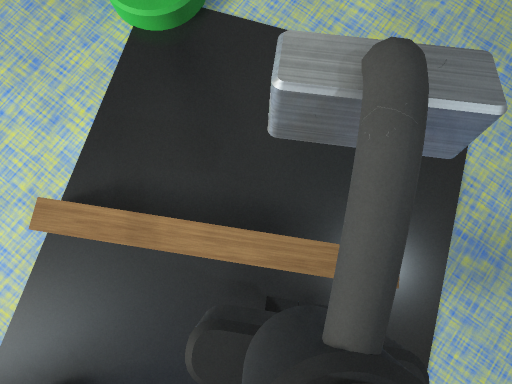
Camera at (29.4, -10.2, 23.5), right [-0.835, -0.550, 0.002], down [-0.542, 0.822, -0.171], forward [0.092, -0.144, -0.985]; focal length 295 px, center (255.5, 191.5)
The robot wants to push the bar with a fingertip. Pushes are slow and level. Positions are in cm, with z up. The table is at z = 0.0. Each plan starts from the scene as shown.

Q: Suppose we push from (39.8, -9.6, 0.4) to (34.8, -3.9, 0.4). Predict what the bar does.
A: It slides, and turns counterclockwise by about 20° (seen from above).

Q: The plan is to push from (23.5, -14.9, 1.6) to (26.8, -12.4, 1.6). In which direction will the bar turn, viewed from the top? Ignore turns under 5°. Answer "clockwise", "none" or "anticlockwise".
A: none

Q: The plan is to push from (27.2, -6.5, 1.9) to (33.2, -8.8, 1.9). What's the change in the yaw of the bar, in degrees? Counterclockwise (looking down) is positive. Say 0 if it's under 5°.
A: 0

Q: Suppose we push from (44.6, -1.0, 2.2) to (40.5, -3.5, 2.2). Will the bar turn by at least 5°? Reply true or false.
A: false
